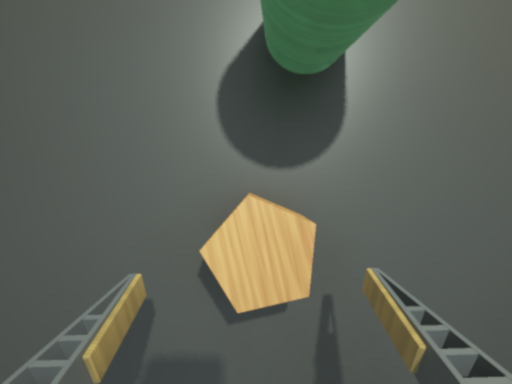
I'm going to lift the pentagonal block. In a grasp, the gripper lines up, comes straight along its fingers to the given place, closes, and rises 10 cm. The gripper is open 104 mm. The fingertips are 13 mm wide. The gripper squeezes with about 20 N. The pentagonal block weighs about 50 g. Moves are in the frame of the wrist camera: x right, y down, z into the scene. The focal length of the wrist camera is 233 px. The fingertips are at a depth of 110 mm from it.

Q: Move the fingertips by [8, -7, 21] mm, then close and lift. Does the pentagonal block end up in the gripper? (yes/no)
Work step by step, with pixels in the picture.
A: Open fingertips: [176, 256] and [361, 252]
Their height above the table: 21 mm
Way in: clear.
The fingers overlap it by 18 mm from their tips.
Width at the pads: 54 mm
Once gripped, the pads press on it about 20° from head-on.
Weight: about 50 g
Center of mass: [260, 246]
The pads can hold that.
Answer: yes

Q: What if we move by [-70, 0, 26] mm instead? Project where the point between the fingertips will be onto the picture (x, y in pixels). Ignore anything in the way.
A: [135, 264]

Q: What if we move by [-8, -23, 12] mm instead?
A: [238, 228]

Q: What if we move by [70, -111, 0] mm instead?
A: [403, 47]

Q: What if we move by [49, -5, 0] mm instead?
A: [357, 271]

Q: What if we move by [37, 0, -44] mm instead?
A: [384, 342]

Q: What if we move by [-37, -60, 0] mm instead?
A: [177, 154]
